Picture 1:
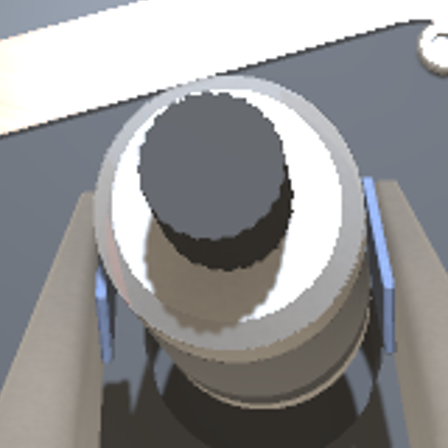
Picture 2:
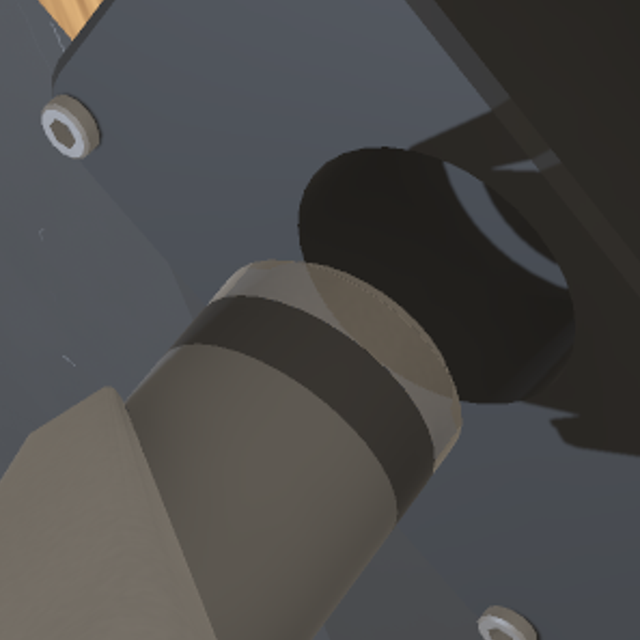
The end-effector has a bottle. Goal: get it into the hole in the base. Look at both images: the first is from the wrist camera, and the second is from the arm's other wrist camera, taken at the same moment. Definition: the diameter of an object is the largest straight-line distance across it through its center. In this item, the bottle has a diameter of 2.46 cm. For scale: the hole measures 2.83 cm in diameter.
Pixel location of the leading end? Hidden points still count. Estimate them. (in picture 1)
(261, 295)
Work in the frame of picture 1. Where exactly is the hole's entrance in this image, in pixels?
(262, 331)
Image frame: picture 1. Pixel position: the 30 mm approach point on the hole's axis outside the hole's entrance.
(262, 280)
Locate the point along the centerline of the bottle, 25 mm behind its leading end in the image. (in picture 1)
(242, 245)
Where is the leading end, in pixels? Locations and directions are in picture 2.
(348, 351)
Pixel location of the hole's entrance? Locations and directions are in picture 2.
(427, 283)
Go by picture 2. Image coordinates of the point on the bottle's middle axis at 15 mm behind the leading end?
(253, 472)
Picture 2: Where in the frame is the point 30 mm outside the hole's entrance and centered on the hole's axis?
(222, 510)
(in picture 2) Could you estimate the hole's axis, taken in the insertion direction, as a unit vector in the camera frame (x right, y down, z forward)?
[0.65, -0.69, 0.32]
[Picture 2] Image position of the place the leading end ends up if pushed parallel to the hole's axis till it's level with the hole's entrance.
(408, 286)
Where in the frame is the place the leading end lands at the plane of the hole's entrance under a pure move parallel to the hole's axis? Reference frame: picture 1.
(261, 310)
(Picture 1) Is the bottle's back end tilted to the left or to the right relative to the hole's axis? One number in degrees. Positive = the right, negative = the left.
-4
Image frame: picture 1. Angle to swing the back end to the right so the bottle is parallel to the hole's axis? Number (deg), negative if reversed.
4
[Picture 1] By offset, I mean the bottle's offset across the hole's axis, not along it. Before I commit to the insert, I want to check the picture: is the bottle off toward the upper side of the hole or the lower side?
It's off toward the upper side in the picture.
